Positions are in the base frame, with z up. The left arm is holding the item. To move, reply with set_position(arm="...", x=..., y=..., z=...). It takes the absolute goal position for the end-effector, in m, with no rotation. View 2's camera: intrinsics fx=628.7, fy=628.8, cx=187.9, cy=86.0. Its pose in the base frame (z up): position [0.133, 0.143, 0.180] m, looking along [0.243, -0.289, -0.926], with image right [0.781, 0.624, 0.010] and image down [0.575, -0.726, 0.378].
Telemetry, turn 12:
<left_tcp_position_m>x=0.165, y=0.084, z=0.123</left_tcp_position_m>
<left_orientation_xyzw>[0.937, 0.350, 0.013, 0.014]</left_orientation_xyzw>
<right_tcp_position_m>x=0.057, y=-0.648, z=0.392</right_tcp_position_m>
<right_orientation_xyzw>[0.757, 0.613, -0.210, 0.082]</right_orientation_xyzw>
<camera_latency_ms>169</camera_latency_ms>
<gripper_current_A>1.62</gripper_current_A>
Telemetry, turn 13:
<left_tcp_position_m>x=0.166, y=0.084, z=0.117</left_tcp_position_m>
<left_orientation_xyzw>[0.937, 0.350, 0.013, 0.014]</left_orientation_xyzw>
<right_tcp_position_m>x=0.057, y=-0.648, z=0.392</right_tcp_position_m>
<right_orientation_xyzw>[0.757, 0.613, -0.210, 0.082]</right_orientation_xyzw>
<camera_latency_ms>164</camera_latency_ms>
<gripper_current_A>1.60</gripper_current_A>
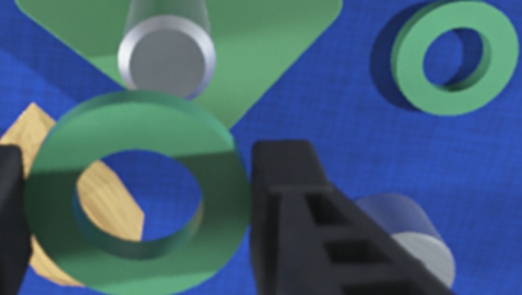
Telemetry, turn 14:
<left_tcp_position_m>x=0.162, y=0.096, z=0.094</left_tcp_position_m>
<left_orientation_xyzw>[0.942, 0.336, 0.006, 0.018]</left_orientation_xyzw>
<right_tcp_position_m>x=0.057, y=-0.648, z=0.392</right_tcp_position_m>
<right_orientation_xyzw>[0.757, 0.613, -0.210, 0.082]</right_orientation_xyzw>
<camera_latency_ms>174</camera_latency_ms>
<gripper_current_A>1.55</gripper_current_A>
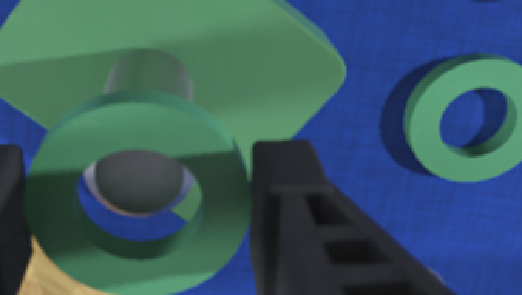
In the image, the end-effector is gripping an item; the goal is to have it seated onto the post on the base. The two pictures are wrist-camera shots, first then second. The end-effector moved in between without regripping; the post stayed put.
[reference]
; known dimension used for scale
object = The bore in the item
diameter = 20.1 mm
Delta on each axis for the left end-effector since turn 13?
x=-0.004, y=0.012, z=-0.023
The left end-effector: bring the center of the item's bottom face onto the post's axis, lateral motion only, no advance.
set_position(arm="left", x=0.162, y=0.096, z=0.094)
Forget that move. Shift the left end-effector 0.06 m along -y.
set_position(arm="left", x=0.162, y=0.036, z=0.094)
